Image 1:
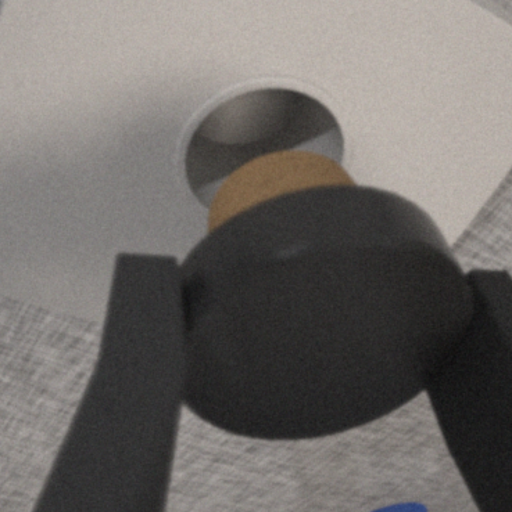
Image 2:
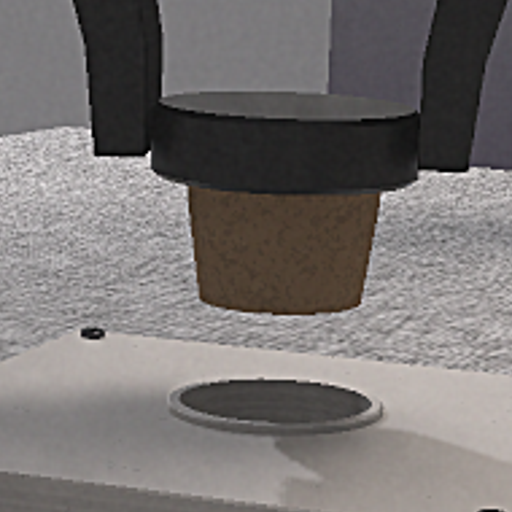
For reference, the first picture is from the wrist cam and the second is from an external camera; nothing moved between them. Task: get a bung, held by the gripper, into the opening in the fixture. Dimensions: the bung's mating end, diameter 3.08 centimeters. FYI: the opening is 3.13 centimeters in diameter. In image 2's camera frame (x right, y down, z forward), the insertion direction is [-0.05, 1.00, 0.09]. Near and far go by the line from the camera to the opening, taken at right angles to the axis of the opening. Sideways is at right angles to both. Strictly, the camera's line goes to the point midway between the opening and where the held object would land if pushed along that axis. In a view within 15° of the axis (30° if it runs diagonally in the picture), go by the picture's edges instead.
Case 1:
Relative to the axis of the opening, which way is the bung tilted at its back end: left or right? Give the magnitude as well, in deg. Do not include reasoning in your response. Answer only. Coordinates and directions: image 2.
0 degrees
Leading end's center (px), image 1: (284, 215)
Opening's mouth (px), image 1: (266, 160)
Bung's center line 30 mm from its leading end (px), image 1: (325, 350)
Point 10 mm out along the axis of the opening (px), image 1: (276, 191)
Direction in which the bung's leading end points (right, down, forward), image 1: [-0.02, -0.57, 0.82]
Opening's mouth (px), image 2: (275, 400)
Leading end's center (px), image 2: (280, 299)
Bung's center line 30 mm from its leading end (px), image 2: (287, 115)
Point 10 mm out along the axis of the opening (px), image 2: (278, 339)
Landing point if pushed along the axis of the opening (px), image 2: (276, 400)
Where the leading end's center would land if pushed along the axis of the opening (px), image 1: (266, 161)
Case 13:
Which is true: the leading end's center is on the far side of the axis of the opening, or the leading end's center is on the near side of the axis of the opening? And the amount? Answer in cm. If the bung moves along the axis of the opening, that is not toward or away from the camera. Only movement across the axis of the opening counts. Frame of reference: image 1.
Far side, 0.01 cm
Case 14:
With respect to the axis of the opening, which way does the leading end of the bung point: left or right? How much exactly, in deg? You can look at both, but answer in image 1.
0 degrees
